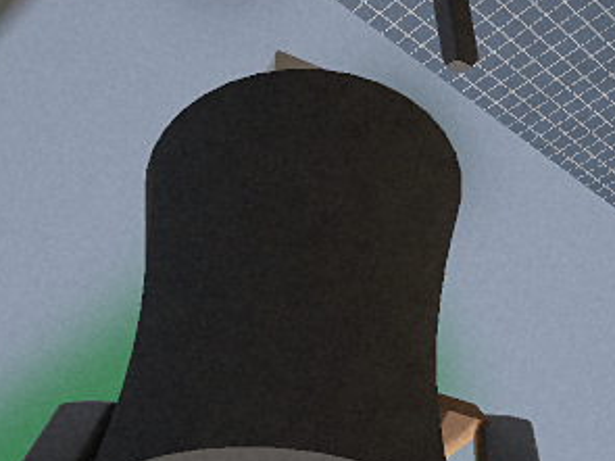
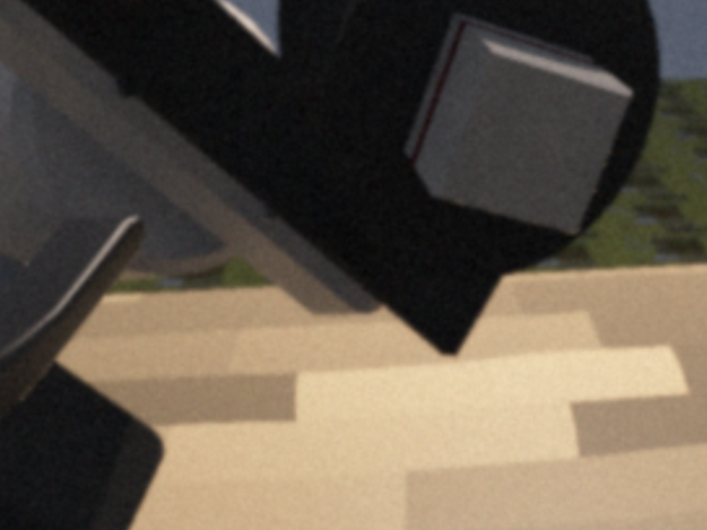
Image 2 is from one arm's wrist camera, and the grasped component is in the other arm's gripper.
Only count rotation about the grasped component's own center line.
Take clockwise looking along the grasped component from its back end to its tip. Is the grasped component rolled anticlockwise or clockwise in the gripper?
Clockwise

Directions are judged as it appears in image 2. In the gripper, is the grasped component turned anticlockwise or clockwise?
Anticlockwise

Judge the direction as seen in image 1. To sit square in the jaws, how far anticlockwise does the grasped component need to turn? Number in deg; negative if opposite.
+26.7

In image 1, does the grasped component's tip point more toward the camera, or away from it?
Away
